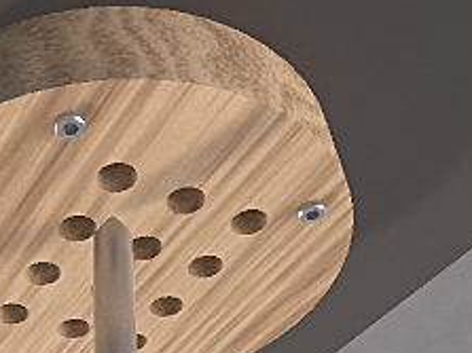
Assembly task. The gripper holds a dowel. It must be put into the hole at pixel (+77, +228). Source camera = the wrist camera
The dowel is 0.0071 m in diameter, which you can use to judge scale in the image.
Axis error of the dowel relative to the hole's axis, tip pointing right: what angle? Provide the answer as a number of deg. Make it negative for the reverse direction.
+4.6
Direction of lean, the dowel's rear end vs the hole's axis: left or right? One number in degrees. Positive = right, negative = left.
-4.6
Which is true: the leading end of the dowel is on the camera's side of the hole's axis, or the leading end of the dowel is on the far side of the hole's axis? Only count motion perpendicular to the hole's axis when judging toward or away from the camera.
Camera's side
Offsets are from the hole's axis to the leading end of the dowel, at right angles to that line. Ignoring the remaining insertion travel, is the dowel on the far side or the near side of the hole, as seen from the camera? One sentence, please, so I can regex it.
It is on the near side.
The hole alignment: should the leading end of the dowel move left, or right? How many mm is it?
Left, 6.6 mm
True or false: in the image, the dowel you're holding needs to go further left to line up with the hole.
True
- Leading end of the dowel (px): (112, 220)
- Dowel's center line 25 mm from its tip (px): (114, 329)
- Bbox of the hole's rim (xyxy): [57, 215, 96, 241]
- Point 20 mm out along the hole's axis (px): (86, 315)
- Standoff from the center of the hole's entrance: 1.3 mm
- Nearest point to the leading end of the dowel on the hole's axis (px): (77, 234)
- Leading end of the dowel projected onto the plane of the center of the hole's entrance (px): (111, 215)
